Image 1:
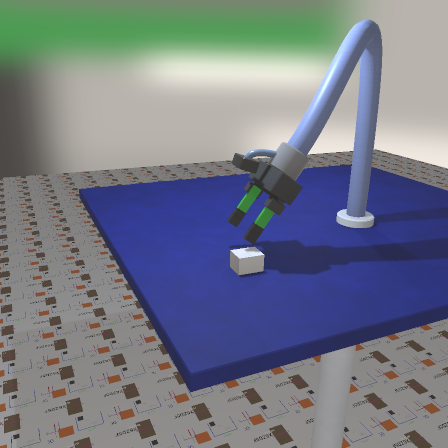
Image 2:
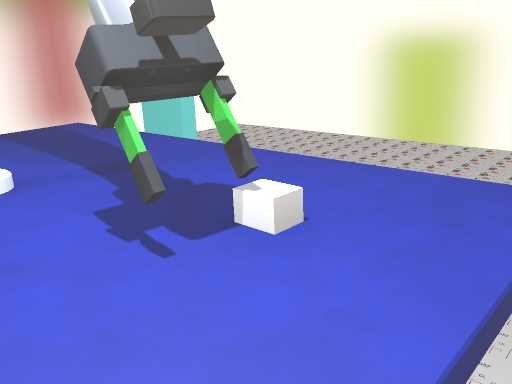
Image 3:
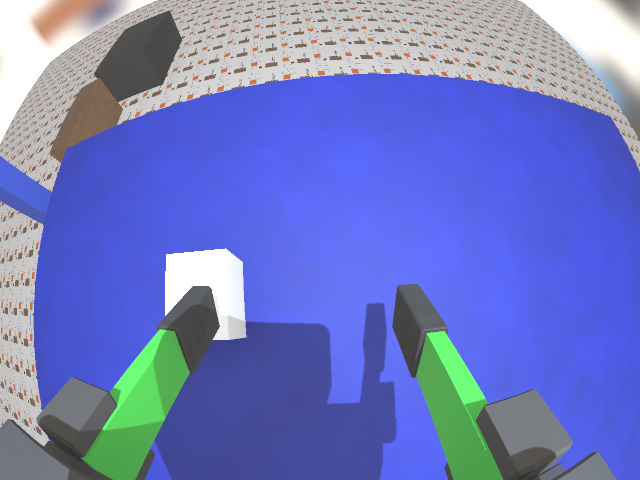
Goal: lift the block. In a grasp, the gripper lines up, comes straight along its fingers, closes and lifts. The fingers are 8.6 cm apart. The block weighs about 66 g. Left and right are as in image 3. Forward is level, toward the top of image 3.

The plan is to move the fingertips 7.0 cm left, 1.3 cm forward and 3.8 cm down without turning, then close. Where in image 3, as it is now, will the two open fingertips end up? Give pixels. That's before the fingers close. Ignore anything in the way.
(151, 286) and (265, 291)

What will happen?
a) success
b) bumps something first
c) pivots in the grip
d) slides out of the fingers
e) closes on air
a
